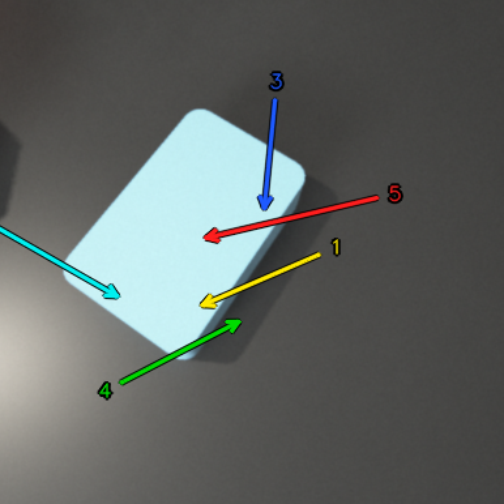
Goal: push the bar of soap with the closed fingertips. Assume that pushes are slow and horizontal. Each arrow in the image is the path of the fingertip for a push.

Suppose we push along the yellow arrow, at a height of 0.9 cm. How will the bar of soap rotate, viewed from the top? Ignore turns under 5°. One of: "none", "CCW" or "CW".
CW

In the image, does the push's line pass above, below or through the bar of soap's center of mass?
Below it

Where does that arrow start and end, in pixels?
From (318, 254) to (202, 305)
